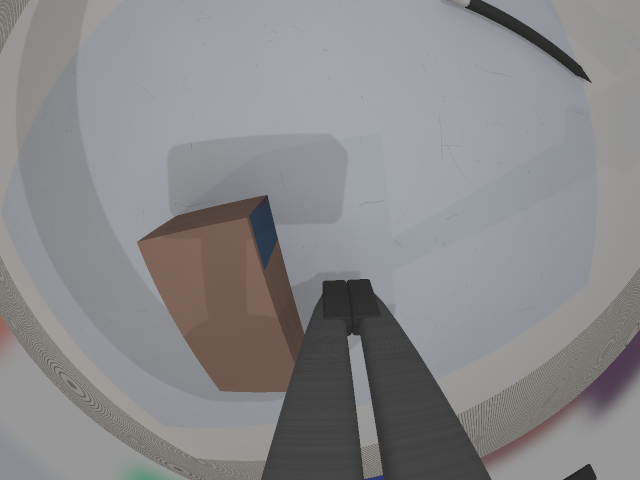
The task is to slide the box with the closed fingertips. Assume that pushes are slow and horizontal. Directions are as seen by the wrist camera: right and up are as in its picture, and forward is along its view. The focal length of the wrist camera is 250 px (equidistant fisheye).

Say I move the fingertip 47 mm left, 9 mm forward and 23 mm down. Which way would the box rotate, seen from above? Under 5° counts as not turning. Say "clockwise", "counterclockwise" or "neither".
clockwise

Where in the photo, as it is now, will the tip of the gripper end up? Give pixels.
[251, 326]

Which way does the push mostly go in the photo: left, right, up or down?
left

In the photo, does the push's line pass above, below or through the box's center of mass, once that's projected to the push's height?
Below it
